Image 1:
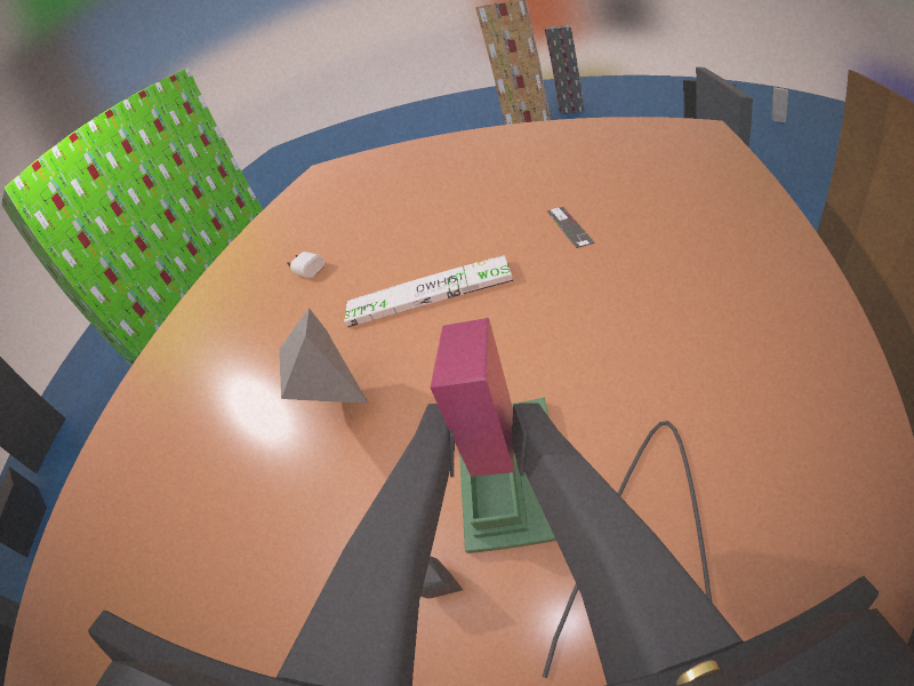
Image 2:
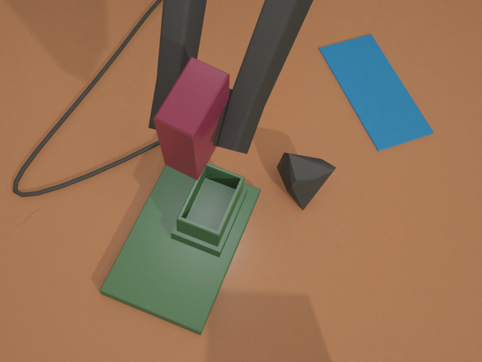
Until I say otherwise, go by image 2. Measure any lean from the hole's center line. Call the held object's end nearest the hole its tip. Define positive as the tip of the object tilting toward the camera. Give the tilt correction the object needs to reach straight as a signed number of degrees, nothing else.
9
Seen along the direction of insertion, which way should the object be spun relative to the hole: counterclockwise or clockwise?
It should be spun counterclockwise.
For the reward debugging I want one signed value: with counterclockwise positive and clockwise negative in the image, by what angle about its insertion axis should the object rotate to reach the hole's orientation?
5°
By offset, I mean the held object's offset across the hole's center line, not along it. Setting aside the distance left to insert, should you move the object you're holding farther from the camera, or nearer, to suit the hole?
Nearer
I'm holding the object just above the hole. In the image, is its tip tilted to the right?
Yes
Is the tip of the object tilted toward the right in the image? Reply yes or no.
yes
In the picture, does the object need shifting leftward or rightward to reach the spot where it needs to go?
It needs shifting rightward.
